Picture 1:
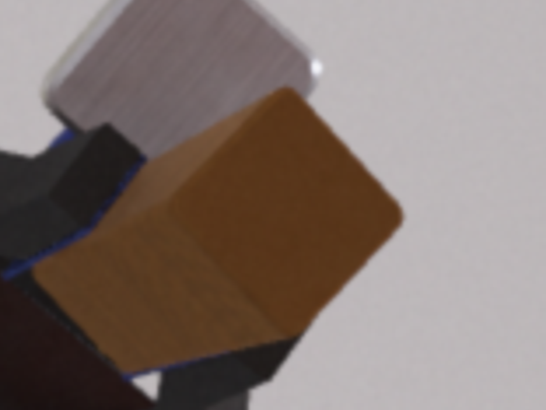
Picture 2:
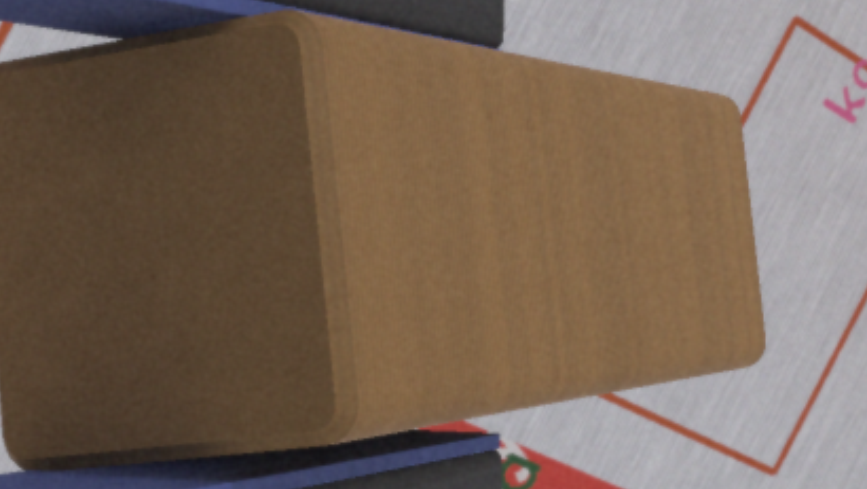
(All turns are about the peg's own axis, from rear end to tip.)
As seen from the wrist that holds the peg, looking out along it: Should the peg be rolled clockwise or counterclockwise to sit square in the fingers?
clockwise
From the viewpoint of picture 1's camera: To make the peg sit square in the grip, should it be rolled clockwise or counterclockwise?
counterclockwise
